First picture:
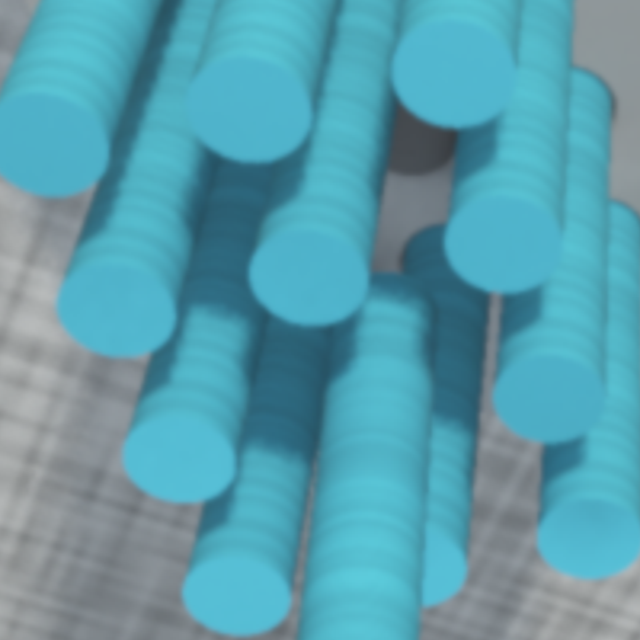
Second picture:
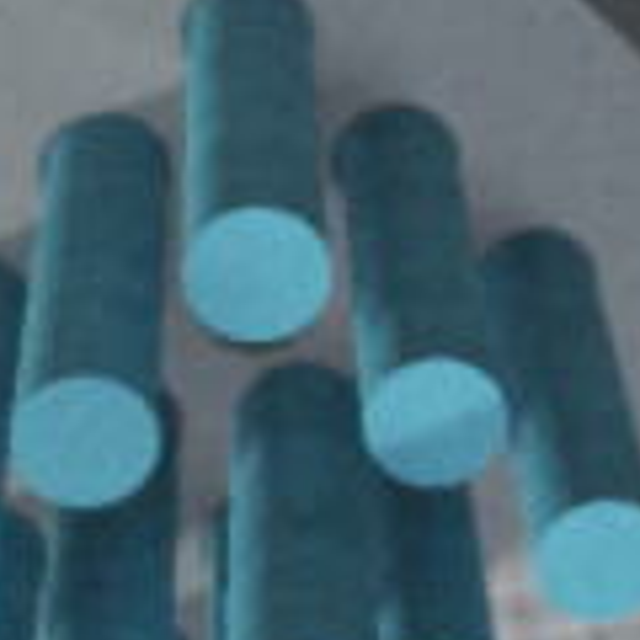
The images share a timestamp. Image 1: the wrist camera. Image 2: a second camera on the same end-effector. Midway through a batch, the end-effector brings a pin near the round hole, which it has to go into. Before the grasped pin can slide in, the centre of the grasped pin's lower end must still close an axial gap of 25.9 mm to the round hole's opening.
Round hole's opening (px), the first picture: (408, 137)
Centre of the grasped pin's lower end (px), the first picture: (386, 312)
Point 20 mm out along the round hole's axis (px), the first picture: (391, 249)
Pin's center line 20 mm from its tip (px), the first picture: (374, 450)
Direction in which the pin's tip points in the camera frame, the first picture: [-0.08, -0.58, 0.81]
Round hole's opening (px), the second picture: (258, 296)
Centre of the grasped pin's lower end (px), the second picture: (299, 419)
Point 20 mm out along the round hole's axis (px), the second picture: (261, 405)
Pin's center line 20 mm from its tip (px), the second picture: (301, 543)
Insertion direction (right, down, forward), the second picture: [-0.21, -0.36, 0.91]
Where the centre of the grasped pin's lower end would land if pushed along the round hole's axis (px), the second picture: (291, 277)
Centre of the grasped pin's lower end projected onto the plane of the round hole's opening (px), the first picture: (409, 163)

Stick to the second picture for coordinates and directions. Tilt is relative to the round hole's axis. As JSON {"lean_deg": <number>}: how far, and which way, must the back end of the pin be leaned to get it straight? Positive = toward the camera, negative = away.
{"lean_deg": -2}

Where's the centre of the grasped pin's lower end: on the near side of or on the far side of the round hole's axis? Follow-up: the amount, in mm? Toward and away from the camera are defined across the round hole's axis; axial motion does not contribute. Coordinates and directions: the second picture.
1.6 mm to the near side

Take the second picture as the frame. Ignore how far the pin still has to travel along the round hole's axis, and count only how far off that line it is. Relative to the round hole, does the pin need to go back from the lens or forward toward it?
Back from the lens, 1.6 mm.

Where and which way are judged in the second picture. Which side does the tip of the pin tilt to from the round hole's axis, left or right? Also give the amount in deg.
1° right

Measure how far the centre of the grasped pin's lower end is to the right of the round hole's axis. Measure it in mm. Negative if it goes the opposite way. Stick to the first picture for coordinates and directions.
0.5

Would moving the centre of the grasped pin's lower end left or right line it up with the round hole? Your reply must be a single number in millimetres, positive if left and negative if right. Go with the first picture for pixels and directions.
0.5
